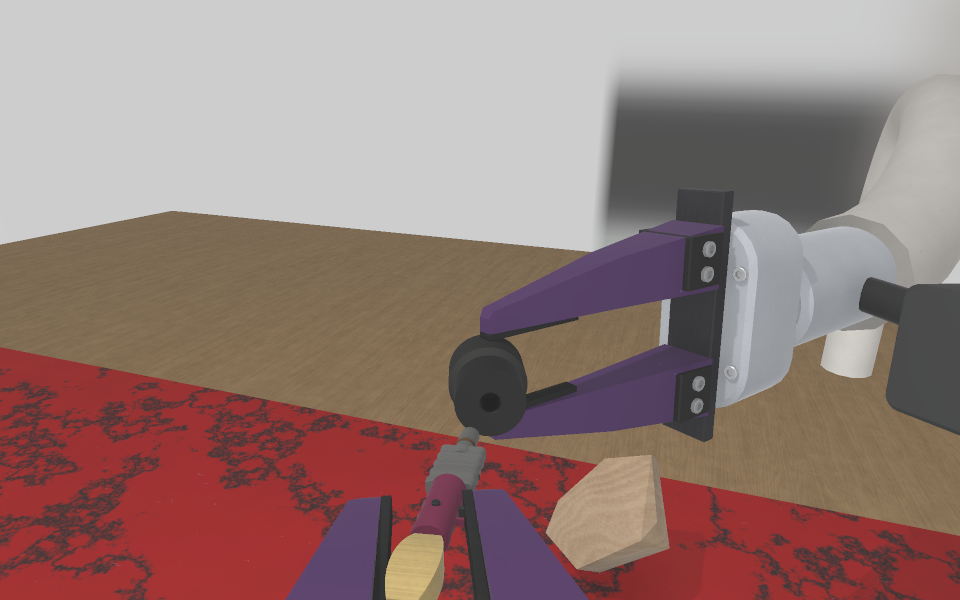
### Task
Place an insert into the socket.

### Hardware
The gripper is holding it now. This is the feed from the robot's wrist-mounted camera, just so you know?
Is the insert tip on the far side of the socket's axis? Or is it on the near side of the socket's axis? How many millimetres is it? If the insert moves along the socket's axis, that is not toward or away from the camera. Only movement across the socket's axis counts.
far side, 4 mm

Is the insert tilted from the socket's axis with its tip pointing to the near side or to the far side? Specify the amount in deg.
far side, 1°

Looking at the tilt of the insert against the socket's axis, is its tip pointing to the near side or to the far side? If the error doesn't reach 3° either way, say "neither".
neither

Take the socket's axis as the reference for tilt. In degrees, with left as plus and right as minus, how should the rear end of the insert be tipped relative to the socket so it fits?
-11°

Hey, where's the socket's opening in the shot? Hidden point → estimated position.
[490, 403]

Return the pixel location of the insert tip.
[470, 435]

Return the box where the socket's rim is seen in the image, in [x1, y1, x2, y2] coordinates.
[480, 393, 500, 412]

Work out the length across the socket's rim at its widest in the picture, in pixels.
21 px

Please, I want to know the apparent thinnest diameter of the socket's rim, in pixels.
19 px

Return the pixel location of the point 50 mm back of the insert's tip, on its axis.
[412, 582]

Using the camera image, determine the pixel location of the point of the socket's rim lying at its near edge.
[489, 393]

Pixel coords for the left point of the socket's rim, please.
[479, 404]

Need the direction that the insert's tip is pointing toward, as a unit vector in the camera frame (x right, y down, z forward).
[0.16, -0.24, 0.96]

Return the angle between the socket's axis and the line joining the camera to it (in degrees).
24°

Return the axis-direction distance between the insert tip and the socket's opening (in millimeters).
7 mm

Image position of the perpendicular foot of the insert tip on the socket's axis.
[491, 415]

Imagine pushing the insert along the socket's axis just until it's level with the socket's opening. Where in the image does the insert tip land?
[469, 422]
